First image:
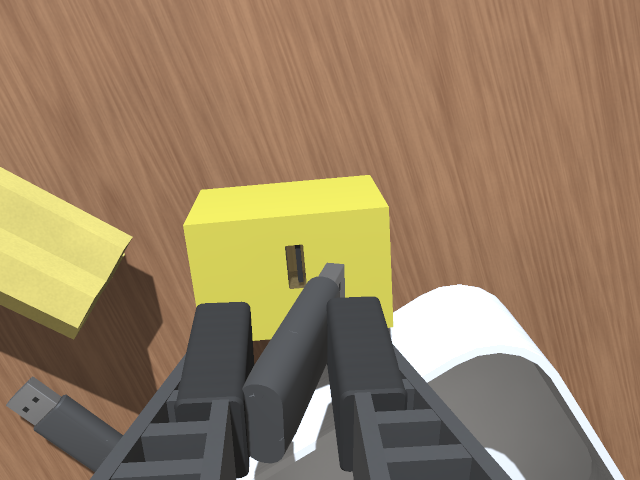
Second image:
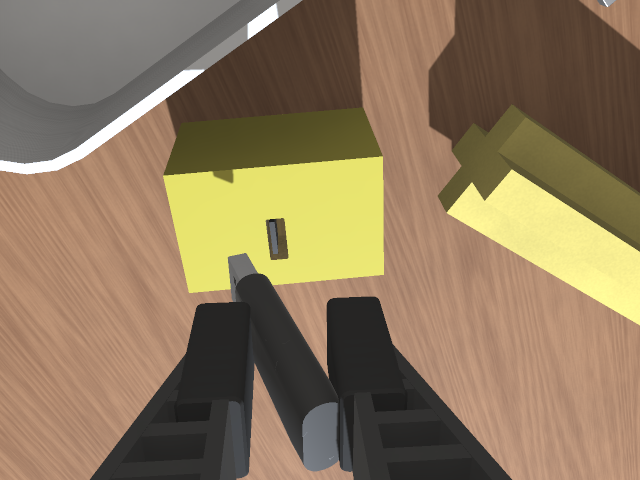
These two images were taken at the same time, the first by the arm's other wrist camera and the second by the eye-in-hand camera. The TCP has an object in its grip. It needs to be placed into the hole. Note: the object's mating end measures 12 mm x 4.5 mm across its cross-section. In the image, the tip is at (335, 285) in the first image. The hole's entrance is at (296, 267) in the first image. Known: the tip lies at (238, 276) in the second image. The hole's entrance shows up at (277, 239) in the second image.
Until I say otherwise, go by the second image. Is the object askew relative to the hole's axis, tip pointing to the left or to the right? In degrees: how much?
left, 18°

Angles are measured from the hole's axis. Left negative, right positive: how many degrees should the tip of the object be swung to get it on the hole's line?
18°

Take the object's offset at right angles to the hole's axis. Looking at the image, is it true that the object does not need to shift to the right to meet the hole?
No

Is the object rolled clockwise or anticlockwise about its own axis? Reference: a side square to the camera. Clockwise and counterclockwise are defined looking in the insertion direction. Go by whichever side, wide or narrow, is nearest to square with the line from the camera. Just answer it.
clockwise

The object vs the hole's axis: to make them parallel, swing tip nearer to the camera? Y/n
yes

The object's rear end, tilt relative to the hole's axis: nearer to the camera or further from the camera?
nearer

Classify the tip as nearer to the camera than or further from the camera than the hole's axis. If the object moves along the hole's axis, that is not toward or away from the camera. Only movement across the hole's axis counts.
further
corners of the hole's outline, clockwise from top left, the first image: (284, 246), (303, 244), (307, 287), (289, 289)
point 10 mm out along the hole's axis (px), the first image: (296, 282)
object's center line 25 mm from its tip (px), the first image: (307, 338)
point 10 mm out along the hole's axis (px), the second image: (277, 261)
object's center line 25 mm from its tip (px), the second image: (272, 339)
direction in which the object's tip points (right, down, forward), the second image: [-0.38, -0.46, 0.80]
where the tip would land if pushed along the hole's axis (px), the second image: (241, 243)
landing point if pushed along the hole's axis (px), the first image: (331, 263)

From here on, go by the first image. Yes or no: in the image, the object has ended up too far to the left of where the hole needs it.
No

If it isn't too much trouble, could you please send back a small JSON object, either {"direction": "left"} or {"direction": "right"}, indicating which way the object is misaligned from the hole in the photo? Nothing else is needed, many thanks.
{"direction": "right"}
